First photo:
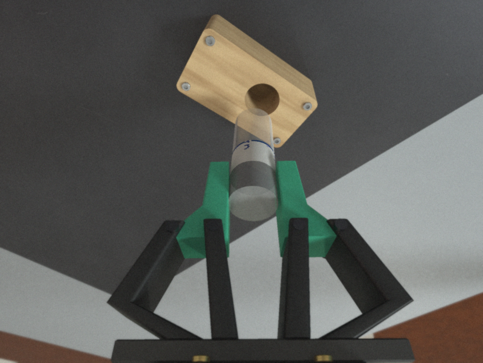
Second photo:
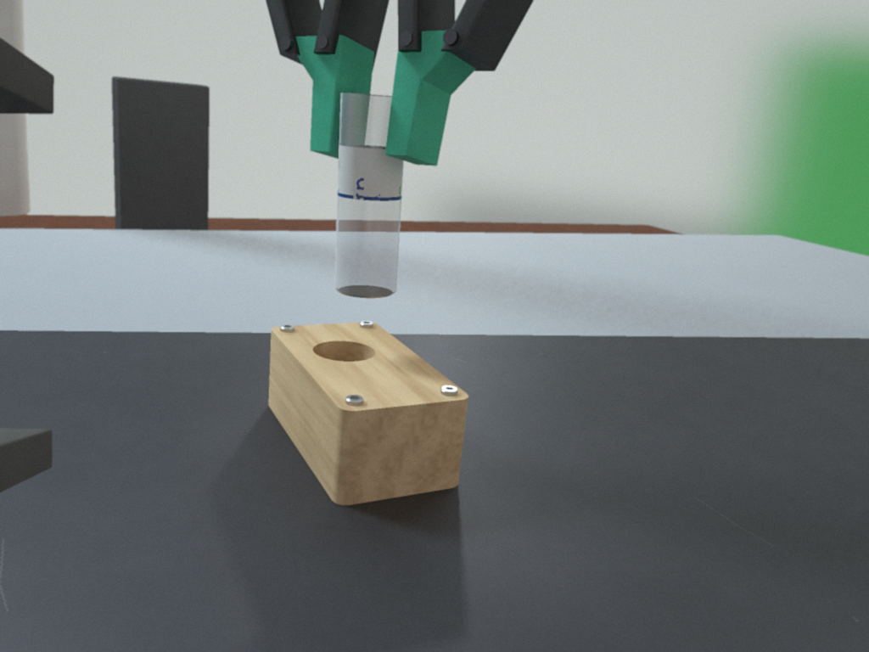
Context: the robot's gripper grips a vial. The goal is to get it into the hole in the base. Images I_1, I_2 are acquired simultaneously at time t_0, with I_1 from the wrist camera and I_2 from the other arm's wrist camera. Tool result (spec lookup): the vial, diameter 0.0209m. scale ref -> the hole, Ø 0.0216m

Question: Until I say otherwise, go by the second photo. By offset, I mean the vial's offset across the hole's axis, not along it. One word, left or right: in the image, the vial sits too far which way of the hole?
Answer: right
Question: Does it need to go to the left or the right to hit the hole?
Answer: left
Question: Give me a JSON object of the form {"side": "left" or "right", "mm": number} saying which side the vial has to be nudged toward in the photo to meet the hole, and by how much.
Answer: {"side": "left", "mm": 5.8}
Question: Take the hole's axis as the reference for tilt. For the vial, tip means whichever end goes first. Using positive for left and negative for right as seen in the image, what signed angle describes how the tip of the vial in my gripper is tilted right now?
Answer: -1.6°
